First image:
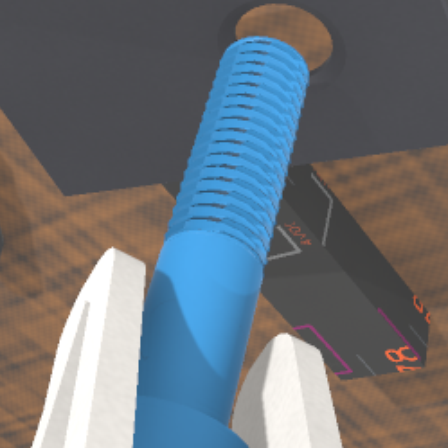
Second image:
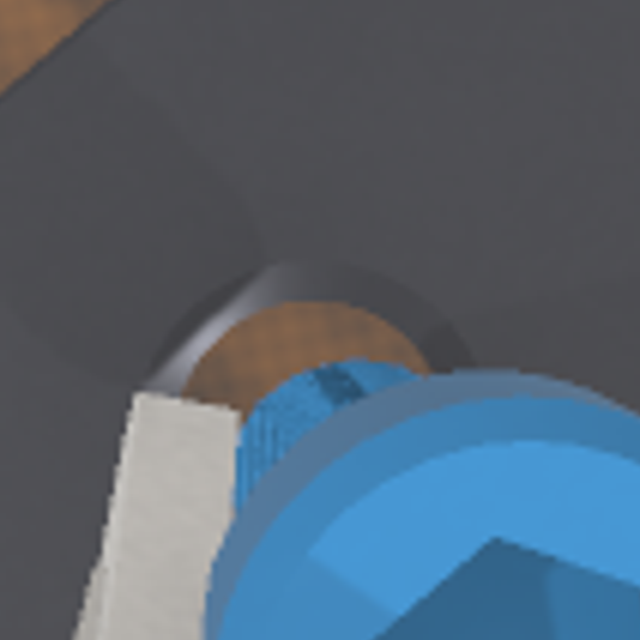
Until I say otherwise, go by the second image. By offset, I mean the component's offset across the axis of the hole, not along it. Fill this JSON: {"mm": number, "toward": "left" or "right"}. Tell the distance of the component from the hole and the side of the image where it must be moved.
{"mm": 1, "toward": "left"}
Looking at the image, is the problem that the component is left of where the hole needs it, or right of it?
It's right of it.
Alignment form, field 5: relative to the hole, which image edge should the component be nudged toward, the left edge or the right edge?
Left edge
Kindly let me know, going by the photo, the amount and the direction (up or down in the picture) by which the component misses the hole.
Down, 1 mm
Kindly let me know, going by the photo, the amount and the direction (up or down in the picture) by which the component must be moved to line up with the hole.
Up, 1 mm
